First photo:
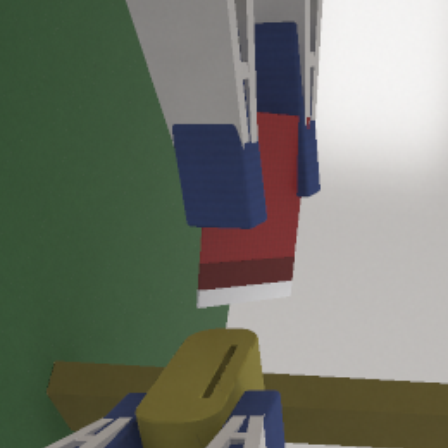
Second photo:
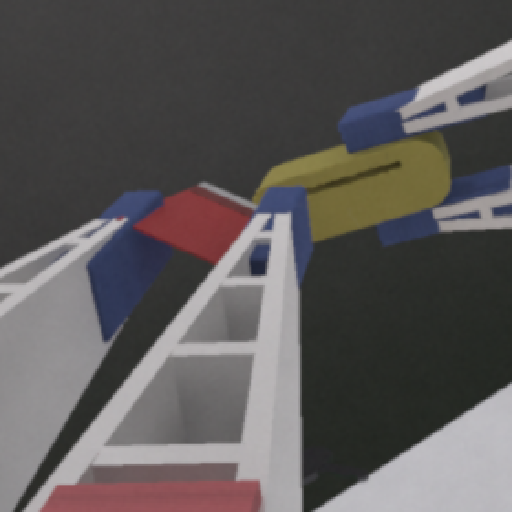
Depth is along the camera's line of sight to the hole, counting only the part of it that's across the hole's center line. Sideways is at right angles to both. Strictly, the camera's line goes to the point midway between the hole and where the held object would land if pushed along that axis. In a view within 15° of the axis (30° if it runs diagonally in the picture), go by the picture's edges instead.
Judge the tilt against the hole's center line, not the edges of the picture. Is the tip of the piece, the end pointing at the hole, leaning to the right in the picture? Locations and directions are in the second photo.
Yes
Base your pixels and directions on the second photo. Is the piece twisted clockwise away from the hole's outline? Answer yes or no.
Yes
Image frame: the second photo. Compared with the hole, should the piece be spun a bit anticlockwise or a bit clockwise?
anticlockwise
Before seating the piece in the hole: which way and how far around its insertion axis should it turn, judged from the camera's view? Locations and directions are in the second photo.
counterclockwise 39.4°
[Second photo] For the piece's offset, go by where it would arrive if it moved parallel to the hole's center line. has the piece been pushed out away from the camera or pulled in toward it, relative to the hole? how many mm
pushed out away from the camera, 12 mm
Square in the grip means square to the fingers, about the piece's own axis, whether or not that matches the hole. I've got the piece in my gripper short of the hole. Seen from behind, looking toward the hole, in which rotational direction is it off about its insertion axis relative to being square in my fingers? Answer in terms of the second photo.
Clockwise
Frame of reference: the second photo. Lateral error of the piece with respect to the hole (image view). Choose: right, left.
Left
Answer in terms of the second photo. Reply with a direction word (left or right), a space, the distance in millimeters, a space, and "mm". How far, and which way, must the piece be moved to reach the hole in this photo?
right 17 mm
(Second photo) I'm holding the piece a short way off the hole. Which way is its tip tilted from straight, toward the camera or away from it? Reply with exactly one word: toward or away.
away
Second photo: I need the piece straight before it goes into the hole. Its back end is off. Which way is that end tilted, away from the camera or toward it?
Toward the camera.
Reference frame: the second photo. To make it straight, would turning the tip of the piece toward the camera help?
Yes
